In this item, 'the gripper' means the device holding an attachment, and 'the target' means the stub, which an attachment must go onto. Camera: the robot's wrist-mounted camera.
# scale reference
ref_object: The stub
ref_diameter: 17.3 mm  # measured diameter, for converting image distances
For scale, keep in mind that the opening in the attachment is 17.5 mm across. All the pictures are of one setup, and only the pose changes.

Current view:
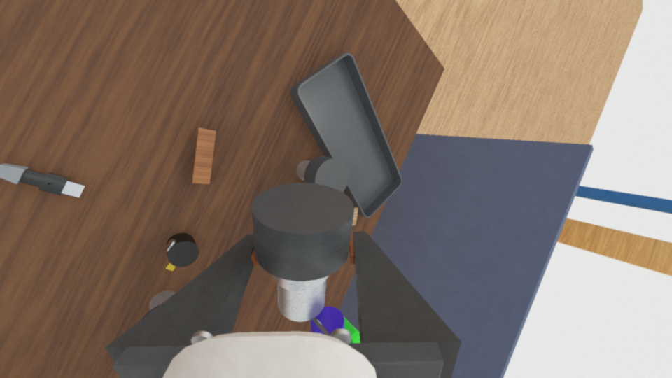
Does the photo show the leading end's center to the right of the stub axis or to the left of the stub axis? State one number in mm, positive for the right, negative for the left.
-12.6

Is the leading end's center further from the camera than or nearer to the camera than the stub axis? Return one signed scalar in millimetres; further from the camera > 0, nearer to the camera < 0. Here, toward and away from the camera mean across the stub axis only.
12.2

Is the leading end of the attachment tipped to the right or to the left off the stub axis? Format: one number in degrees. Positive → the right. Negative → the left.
-6

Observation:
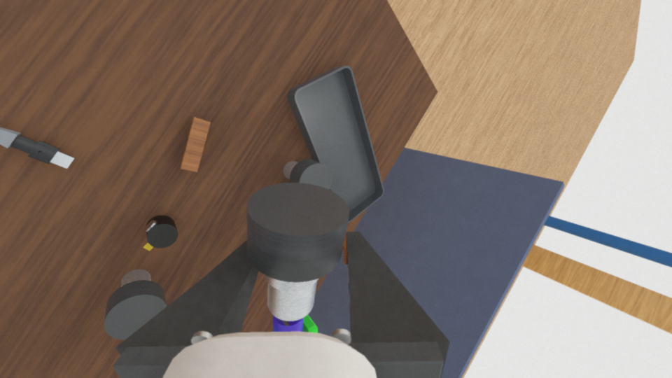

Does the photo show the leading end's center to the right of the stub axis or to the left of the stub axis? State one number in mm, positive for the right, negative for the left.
0.9

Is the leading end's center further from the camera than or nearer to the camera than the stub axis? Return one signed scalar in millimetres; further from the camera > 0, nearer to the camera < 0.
-1.5

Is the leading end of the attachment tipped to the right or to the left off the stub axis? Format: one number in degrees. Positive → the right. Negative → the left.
-2

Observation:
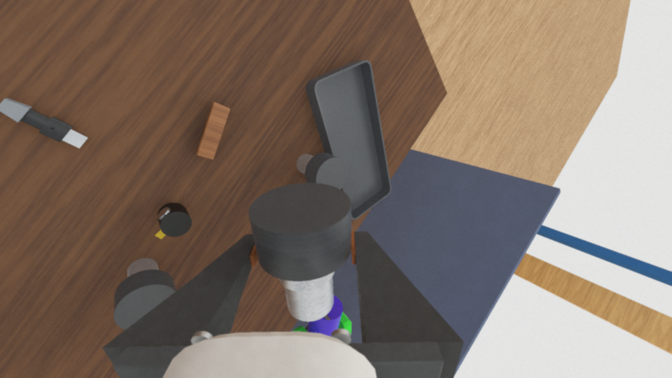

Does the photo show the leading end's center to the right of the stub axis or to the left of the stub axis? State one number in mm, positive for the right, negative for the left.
-9.6

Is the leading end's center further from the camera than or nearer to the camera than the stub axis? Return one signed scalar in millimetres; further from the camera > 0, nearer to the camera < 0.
-1.5

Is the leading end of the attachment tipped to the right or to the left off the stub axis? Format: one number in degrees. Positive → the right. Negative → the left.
11

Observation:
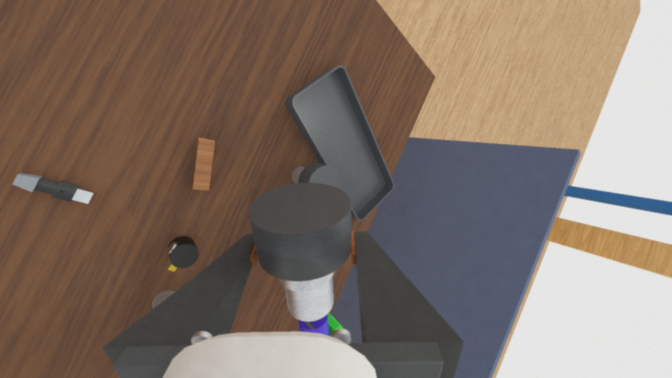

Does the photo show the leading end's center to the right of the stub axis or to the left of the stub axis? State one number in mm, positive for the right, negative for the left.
-0.3

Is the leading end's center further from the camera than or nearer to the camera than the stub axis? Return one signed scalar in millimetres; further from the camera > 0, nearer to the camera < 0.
-2.7

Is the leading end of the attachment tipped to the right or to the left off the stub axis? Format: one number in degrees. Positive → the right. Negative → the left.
0
